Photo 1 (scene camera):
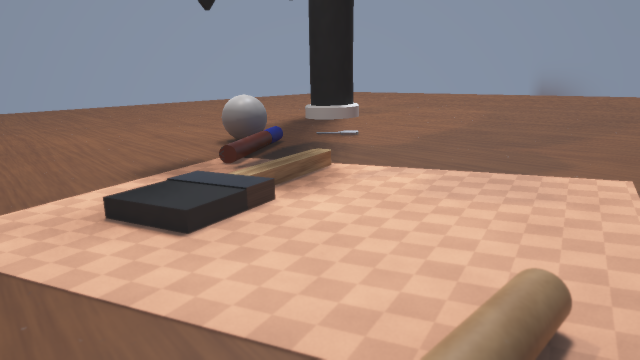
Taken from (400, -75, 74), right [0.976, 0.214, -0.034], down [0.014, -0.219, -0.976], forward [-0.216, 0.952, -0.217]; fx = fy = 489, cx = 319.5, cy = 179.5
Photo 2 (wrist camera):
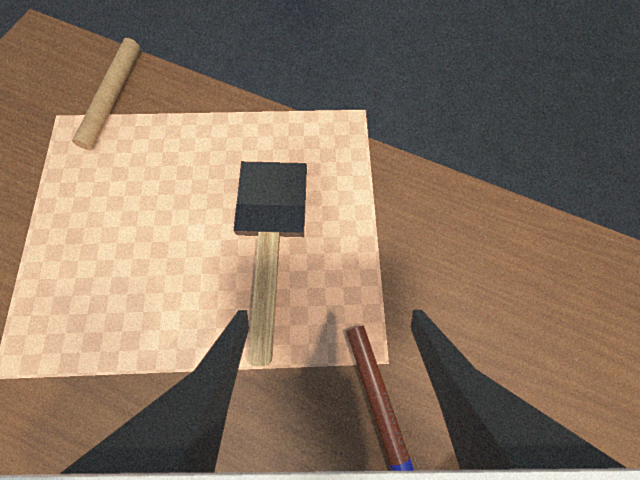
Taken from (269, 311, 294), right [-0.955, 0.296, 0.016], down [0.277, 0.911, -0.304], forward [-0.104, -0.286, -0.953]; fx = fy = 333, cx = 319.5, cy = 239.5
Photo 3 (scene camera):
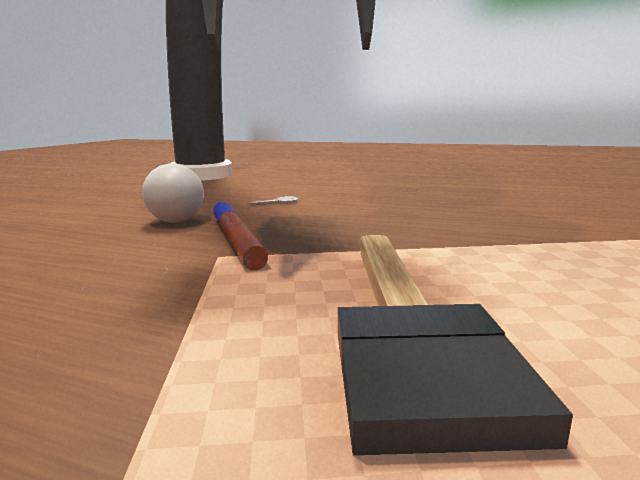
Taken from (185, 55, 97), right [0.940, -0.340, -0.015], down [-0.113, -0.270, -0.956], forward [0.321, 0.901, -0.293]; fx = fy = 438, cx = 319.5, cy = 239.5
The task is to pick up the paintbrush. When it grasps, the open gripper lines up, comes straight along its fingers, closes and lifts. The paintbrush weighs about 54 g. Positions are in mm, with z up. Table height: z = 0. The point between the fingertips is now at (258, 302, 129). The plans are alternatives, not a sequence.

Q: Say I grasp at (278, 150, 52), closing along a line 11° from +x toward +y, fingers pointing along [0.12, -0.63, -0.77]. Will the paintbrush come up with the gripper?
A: No

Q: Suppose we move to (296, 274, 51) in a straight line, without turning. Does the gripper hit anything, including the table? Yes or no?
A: No

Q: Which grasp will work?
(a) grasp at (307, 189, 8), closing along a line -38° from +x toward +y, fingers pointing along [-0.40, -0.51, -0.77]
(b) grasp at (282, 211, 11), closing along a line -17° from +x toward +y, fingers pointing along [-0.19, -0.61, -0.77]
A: (b)
